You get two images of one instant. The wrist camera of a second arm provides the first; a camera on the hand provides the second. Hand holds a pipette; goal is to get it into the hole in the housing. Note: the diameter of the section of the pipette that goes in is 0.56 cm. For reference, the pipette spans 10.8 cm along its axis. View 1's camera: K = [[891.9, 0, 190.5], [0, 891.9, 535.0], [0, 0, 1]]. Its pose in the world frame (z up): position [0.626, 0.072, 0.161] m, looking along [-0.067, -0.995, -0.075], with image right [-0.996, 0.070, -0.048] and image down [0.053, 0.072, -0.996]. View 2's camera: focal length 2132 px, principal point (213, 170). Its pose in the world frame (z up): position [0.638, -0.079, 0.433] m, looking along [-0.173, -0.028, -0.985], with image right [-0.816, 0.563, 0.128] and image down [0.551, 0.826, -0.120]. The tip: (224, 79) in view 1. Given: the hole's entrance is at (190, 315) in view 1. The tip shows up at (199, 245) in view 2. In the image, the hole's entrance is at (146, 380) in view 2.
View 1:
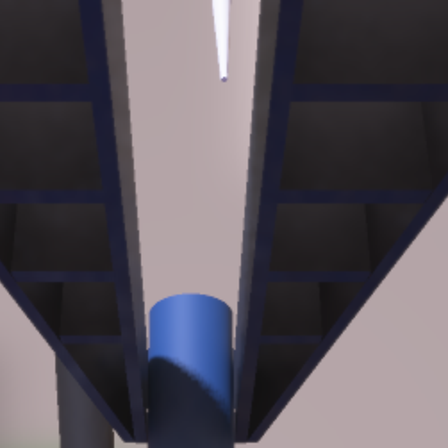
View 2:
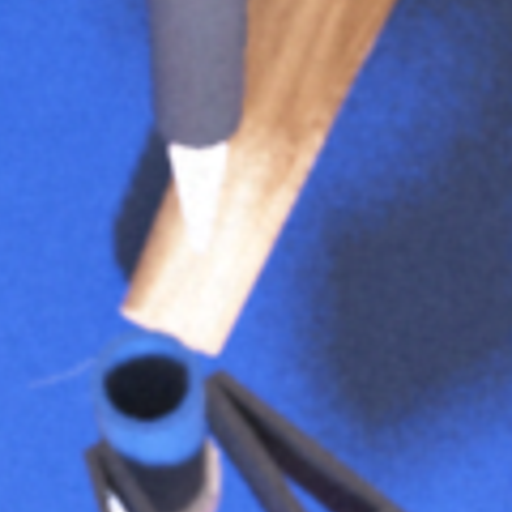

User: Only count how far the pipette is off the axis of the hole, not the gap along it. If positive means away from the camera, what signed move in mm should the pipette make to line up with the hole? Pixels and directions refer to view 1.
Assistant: +4.2 mm
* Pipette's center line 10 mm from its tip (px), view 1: (222, 26)
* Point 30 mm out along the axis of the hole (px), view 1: (190, 153)
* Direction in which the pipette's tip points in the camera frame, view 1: [0.02, 0.98, -0.20]
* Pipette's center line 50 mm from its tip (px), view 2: (197, 32)
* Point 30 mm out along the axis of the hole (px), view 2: (134, 282)
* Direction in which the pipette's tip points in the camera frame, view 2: [0.00, 0.36, 0.93]
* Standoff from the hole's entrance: 41.0 mm
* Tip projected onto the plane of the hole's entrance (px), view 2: (206, 385)
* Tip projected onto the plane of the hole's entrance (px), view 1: (227, 301)
